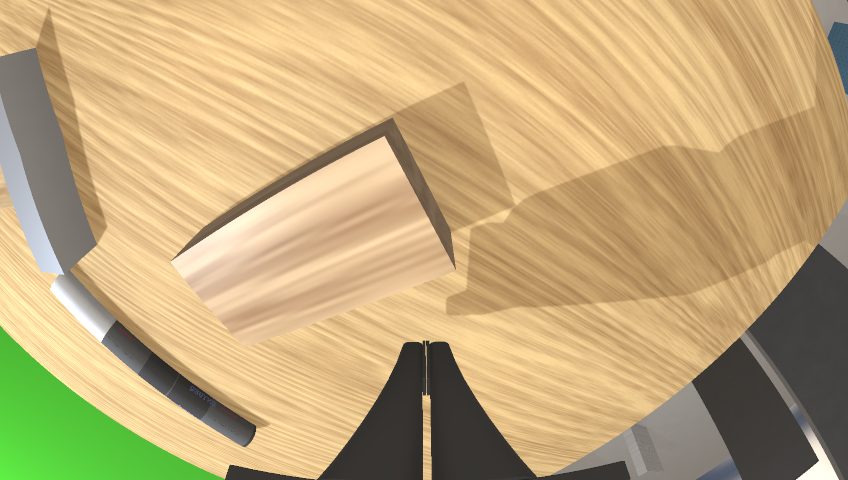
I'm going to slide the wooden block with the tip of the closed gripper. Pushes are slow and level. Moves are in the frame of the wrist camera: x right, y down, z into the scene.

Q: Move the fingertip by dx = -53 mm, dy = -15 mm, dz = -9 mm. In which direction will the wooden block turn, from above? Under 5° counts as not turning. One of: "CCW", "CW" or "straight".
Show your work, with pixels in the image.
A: The push goes from (425, 349) to (262, 306).
In the image, it goes mostly left.
The center of mass is at (304, 246). Projected to the push's height, it's at (299, 256).
The push's line passes below the center of mass.
Pushing left, below the center of mass, turns it clockwise.
Answer: CW

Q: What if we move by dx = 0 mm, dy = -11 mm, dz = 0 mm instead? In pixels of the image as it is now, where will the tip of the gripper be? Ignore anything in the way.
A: (426, 317)

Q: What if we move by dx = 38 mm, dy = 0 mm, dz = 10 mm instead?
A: (528, 338)
